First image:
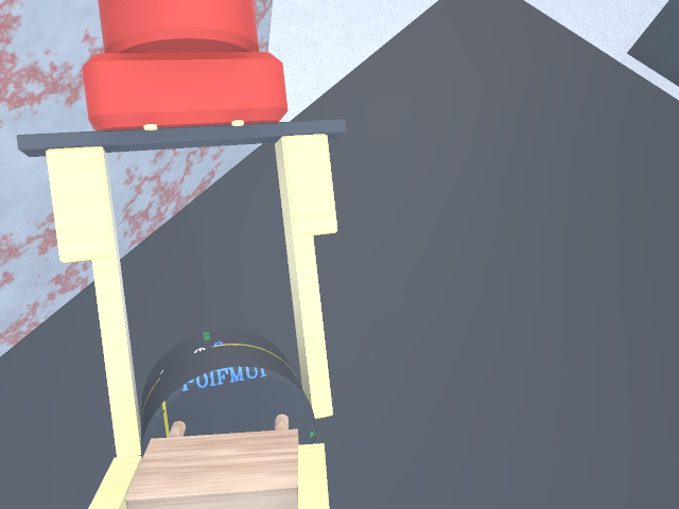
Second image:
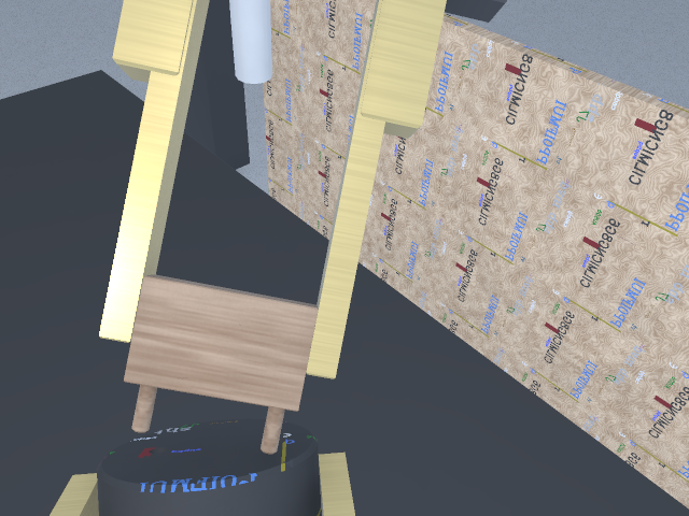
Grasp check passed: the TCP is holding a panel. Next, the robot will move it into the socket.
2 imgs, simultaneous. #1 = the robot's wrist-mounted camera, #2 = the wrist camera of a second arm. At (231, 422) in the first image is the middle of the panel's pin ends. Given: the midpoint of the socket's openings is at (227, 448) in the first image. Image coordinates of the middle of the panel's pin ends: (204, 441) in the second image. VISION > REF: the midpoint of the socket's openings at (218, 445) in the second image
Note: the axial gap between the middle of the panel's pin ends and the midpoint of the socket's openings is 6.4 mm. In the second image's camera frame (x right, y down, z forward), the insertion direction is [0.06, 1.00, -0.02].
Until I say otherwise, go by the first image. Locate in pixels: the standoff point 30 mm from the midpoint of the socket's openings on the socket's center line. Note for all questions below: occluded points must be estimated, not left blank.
(239, 497)

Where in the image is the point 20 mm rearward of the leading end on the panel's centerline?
(224, 453)

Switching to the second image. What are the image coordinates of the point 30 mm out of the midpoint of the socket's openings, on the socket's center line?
(213, 356)

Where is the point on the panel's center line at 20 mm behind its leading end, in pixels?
(217, 377)

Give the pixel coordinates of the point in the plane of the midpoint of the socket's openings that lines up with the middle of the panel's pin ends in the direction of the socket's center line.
(205, 461)

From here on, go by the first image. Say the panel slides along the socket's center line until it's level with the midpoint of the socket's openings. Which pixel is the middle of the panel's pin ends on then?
(228, 413)

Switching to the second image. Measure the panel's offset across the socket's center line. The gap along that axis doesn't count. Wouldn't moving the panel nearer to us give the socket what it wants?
No

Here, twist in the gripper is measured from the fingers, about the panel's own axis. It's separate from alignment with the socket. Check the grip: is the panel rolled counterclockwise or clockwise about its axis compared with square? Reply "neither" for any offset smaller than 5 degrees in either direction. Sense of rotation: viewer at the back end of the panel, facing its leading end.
neither

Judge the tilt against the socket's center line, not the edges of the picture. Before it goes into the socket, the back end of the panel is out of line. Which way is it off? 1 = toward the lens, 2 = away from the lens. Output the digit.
1

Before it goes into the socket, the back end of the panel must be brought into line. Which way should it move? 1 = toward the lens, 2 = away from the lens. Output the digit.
2

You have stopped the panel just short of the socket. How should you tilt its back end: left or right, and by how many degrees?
Left, 14°
